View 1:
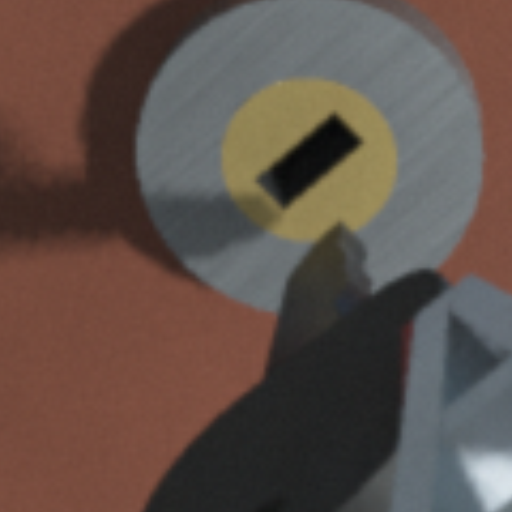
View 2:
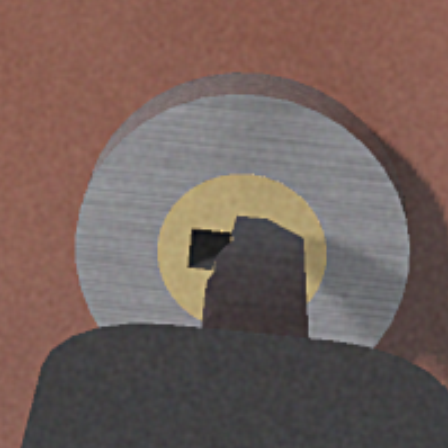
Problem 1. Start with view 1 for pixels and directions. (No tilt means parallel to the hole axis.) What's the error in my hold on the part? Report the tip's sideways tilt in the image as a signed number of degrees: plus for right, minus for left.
2°
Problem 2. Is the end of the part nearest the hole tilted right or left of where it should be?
right
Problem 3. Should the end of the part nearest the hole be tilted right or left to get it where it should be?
left
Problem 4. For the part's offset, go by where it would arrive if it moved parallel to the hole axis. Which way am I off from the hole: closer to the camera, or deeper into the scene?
Deeper into the scene.
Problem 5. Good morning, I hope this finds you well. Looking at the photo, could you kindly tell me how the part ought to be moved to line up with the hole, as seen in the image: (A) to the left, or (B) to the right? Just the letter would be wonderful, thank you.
A
